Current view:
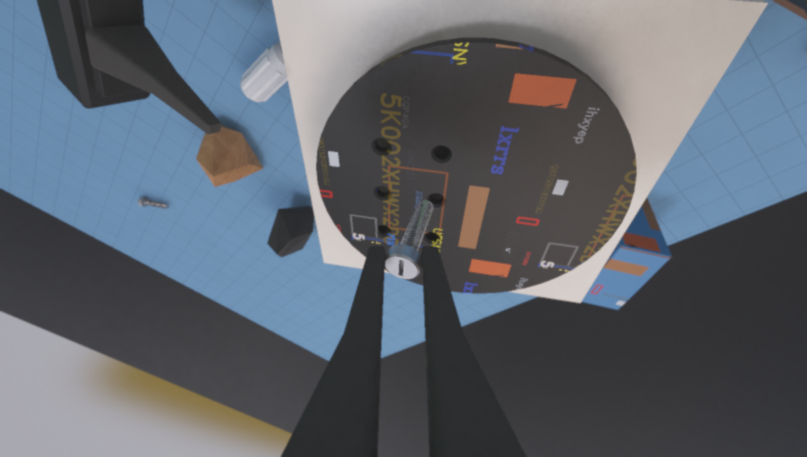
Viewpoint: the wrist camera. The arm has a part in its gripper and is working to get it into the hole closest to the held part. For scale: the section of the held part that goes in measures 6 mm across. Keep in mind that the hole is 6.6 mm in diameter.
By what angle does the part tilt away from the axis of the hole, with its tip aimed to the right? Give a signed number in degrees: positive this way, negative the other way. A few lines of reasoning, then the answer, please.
Tip at [425, 205]
20 mm back along its center line: [409, 246]
If it were straight, that would be at [417, 247]
The difference has a component of 7.6 px to the left
At about 3.16 px/mm, that's 7.6 / 3.16 = 2.4 mm
Its back end leans asin(2.4 / 20) = 7° that way, so its tip points to the right
=> 7

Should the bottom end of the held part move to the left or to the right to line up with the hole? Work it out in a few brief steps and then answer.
Tip at [425, 205], hole at [441, 154]
Gap along the axis ≈ 36.8 mm
Pushed straight in, it lands at [437, 148]
Its miss has a component of 5.1 px to the left
Scale that way ≈ 2.38 px/mm
Offset = 5.1 / 2.38 = 2.1 mm
=> Right

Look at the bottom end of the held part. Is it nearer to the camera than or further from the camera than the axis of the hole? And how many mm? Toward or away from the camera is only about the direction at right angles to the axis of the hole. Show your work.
Tip at [425, 205], hole at [441, 154]
Gap along the axis ≈ 36.8 mm
Pushed straight in, it lands at [437, 148]
Its miss has a component of 5.4 px nearer to the camera
Scale that way ≈ 2.02 px/mm
Offset = 5.4 / 2.02 = 2.7 mm
=> Nearer, 2.7 mm

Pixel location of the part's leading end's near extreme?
[426, 199]

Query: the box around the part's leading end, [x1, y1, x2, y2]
[417, 199, 433, 211]

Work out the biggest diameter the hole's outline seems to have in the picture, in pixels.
16 px

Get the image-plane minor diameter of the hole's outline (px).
13 px

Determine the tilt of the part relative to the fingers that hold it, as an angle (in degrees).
17°

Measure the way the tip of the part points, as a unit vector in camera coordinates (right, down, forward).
[0.29, -0.69, 0.66]
